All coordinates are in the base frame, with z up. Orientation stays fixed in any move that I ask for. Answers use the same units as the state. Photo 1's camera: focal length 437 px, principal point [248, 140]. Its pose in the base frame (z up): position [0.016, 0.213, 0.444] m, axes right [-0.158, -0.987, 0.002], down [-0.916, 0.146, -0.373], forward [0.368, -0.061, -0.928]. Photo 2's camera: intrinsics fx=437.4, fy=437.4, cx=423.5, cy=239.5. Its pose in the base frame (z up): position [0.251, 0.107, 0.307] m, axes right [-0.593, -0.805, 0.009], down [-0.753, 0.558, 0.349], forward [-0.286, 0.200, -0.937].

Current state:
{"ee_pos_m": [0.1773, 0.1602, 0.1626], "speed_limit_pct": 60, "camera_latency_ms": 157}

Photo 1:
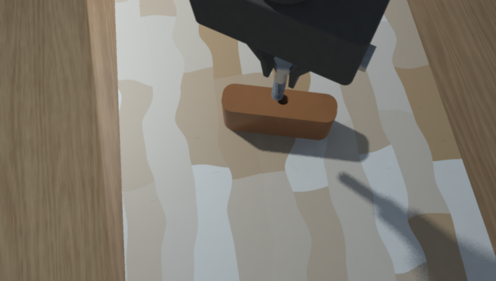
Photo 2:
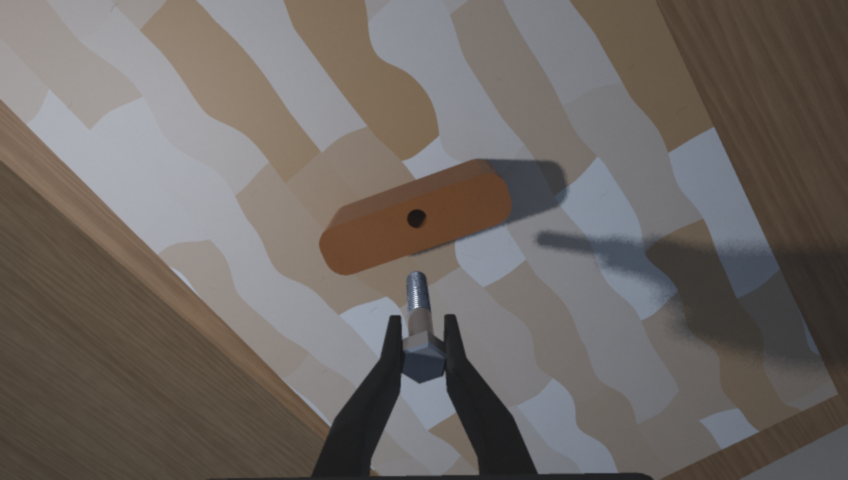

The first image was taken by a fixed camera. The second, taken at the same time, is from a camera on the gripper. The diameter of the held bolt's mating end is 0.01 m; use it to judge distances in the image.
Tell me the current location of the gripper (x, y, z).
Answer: [0.1773, 0.1602, 0.1626]
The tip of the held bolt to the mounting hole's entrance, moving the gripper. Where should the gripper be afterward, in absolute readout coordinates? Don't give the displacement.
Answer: [0.1915, 0.1496, 0.1241]
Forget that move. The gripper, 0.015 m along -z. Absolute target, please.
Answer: [0.1773, 0.1602, 0.1476]
